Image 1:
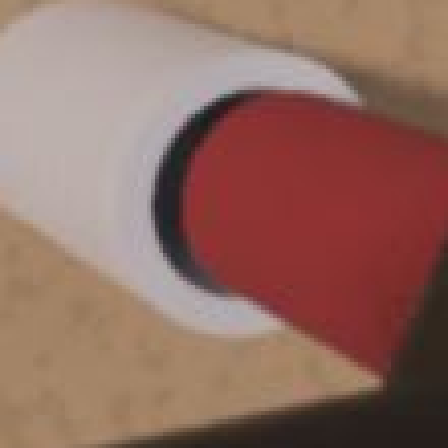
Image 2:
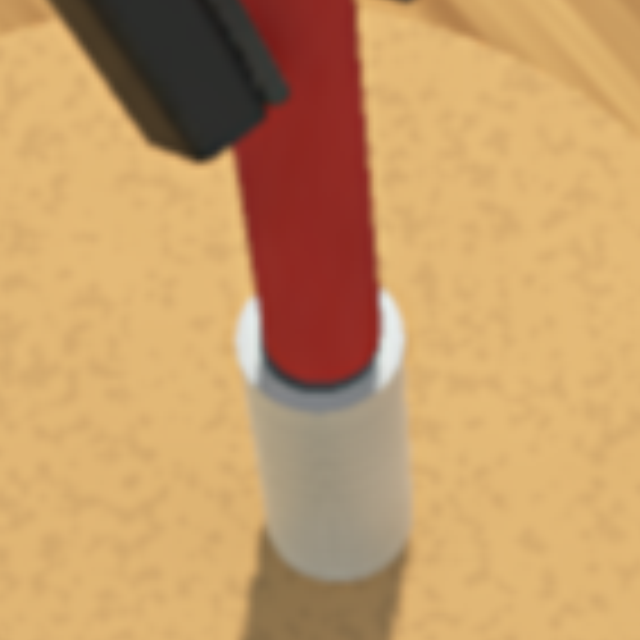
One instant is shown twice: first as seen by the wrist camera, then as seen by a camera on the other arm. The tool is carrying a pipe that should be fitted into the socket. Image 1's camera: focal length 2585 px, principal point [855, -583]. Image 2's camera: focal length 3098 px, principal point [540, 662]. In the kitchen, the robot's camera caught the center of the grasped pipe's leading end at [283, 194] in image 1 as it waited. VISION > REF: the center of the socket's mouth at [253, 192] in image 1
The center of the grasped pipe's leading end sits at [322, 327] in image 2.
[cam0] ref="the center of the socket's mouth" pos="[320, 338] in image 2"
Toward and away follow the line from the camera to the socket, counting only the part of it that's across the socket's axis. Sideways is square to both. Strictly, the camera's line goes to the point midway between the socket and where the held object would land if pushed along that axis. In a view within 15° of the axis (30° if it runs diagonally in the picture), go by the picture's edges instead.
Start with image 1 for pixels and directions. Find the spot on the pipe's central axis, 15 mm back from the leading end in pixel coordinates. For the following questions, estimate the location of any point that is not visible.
[384, 240]

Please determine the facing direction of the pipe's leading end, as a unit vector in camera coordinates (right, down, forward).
[-0.52, 0.10, 0.85]

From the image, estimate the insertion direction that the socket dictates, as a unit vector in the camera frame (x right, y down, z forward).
[-0.51, 0.11, 0.85]

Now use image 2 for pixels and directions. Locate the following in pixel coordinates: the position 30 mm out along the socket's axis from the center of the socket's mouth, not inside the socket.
[300, 165]

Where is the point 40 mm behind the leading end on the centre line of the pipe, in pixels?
[293, 87]

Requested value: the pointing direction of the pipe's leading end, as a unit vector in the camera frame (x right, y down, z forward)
[-0.01, 0.37, 0.93]

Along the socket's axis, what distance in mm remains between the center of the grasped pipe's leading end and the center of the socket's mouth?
3 mm

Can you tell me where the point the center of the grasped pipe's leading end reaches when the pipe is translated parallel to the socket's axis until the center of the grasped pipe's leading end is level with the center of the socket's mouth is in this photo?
[324, 344]

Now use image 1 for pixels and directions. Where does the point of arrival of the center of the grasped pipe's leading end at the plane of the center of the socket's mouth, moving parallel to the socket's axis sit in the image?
[265, 186]

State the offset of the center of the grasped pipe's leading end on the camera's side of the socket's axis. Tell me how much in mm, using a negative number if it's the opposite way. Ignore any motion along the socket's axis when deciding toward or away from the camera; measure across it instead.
0

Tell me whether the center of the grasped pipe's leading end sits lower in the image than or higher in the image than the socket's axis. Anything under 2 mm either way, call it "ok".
ok

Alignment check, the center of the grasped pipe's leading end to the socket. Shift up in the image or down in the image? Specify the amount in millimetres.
down, 1 mm

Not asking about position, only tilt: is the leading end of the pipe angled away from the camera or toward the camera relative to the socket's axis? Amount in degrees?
toward, 1°

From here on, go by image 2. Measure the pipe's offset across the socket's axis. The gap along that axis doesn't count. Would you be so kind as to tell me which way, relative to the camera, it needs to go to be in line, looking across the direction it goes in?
Away from the camera
